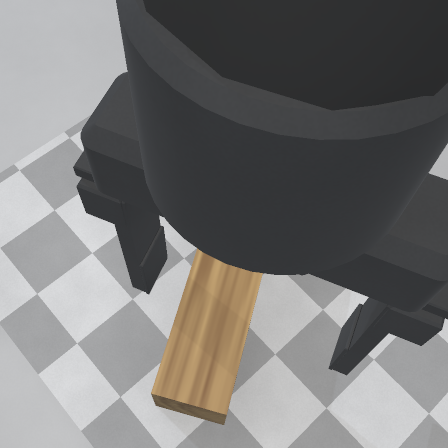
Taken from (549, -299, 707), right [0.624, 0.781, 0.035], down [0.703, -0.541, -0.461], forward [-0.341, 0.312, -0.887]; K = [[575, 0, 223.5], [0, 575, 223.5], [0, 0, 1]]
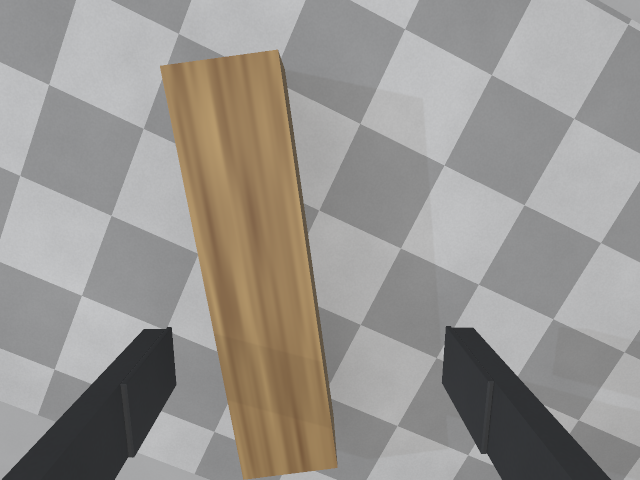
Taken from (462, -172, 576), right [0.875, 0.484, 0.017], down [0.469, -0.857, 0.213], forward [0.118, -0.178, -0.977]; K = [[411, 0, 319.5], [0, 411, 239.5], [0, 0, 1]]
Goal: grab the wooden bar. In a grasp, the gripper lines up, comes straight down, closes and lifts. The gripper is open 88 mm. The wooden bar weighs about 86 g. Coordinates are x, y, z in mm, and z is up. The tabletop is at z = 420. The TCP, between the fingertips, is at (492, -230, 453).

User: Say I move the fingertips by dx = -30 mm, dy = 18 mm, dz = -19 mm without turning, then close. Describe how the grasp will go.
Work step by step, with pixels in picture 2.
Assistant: Open fingertips: (134, 252) and (382, 252)
Their height above the table: 14 mm
Way in: clear.
The fingers overlap it by 16 mm from their tips.
Width at the pads: 36 mm
Once gripped, the pads press on it about 5° from head-on.
Weight: about 86 g
Center of mass: (264, 275), 8 mm horizontally from the middle of where it's gripped
The pads can hold that.
Answer: It's held firmly, and lifts cleanly.

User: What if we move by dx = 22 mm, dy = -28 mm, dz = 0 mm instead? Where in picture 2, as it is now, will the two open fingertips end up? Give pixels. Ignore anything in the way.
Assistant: (199, 448) and (453, 446)

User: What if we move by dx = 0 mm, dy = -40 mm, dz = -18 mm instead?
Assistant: (146, 417) and (373, 415)
